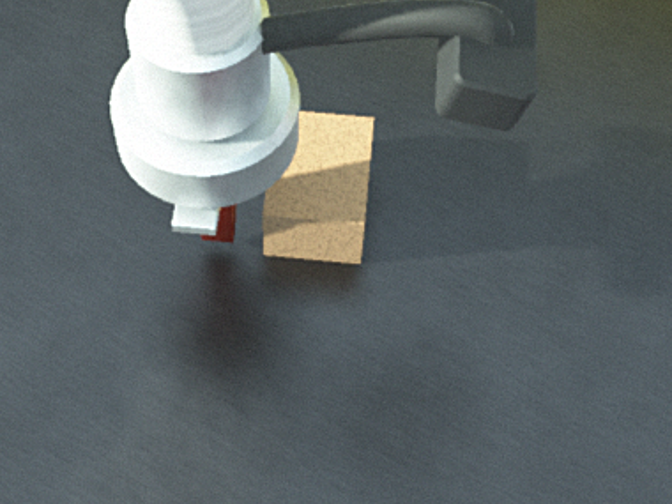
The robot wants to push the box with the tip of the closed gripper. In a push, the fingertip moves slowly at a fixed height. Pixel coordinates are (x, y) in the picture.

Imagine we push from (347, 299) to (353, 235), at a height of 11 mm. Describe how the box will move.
It slides, and turns counterclockwise by about 10° (seen from above).
